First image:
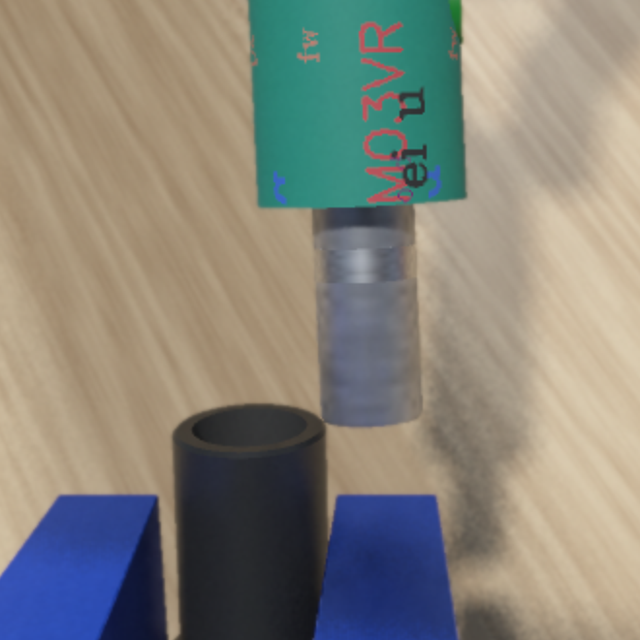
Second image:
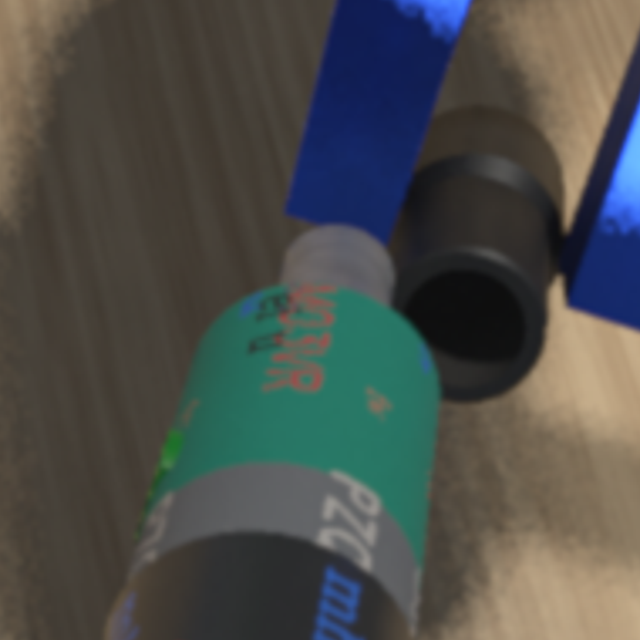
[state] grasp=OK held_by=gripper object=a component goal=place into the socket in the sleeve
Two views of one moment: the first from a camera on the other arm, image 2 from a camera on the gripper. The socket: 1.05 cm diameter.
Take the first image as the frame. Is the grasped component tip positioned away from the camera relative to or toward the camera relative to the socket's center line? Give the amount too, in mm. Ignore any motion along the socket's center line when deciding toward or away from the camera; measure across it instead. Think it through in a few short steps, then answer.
The first image: tip at [372, 417], socket at [249, 426]
The second image: tip at [338, 273], socket at [463, 328]
Let g be the gap along the axis, d the offset away from the first image's camera, and s the offset to the right in the first image
s ≈ 11.1 mm
In the first image it looks 0.3 mm out along the axis: 0.94 g + 0.33 d - 0.02 s = 0.3
In the second image it looks -3.3 mm out along the axis: 0.36 g + 0.93 d - 0.11 s = -3.3
Solving: g = 1.6 mm, d = -2.8 mm
Answer: toward, 2.8 mm
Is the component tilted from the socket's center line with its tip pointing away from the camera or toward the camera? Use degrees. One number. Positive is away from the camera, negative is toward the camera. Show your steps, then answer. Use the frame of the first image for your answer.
If it were straight, the component would be seen about 71° from end-on
It's seen about 79° from end-on
Its rear end leans 79 - 71 = 8° away from the camera, so its tip points toward the camera
Answer: -8
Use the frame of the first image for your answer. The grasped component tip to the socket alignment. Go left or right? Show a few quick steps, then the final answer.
Tip at [372, 417], socket at [249, 426]
Gap along the axis ≈ 1.4 mm
Pushed straight in, it lands at [372, 432]
Its miss has a component of 122.5 px right
Scale that way ≈ 11.06 px/mm
Offset = 122.5 / 11.06 = 11.1 mm
Answer: left
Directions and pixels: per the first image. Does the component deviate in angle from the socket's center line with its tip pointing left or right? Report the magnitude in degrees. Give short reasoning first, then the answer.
Tip at [372, 417]
30 mm back along its center line: [357, 83]
If it were straight, that would be at [368, 84]
The difference has a component of 9.0 px left
At about 11.43 px/mm, that's 9.0 / 11.43 = 0.8 mm
Its rear end leans asin(0.8 / 30) = 2° that way, so its tip points right
Answer: right, 2°
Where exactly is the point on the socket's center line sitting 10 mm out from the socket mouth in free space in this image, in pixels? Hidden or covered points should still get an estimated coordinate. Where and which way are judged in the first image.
[246, 320]
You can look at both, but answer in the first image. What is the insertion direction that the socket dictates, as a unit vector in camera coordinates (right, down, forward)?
[0.00, 0.98, 0.18]
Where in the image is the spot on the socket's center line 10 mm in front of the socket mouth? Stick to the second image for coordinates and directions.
[458, 373]
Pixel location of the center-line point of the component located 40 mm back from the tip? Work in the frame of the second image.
[282, 551]
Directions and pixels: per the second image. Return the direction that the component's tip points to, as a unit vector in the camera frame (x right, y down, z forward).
[0.02, -0.45, 0.89]
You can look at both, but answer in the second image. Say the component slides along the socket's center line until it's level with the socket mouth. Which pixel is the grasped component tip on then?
[339, 267]
